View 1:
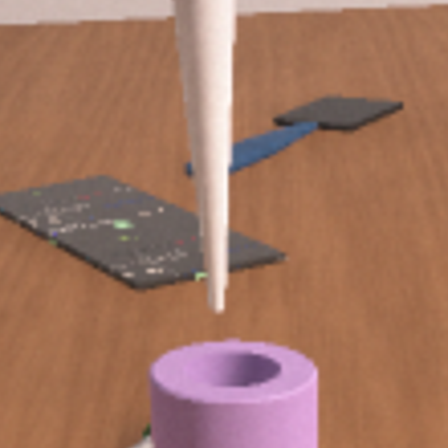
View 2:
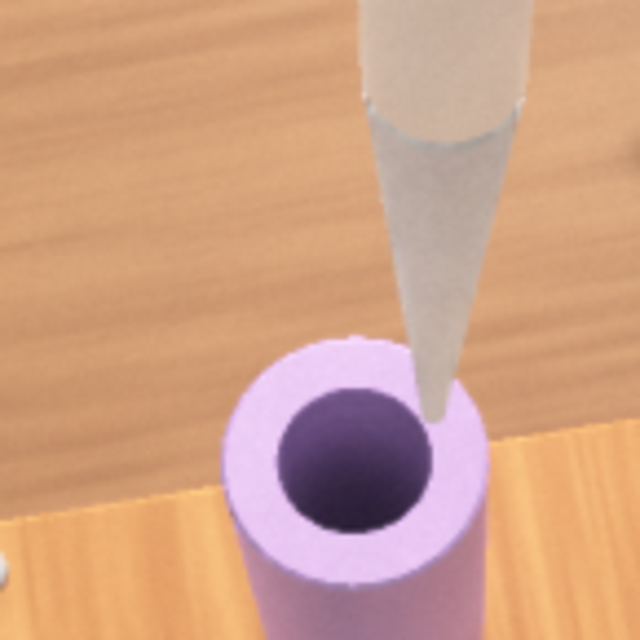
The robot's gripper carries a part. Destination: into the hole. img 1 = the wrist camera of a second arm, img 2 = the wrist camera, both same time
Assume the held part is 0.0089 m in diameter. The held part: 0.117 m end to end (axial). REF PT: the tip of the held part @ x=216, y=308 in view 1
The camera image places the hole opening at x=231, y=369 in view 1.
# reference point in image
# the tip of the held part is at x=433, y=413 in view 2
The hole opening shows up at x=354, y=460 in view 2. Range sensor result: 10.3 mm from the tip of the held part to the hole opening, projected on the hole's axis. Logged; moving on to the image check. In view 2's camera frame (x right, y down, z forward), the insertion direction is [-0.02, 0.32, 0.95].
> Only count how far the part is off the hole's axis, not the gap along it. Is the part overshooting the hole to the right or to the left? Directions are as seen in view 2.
right
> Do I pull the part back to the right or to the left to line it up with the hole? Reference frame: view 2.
left
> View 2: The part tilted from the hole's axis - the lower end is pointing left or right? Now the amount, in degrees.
1° left
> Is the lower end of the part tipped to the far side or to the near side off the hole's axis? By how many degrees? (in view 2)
0°
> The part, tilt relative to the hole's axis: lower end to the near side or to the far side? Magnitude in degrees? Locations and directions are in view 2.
0°
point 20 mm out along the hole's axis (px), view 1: x=227, y=218
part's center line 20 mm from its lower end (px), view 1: x=209, y=151
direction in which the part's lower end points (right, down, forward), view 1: [0.10, 0.95, 0.28]
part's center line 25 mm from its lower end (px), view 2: x=437, y=275
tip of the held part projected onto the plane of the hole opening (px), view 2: x=434, y=460
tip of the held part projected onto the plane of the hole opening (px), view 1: x=219, y=387
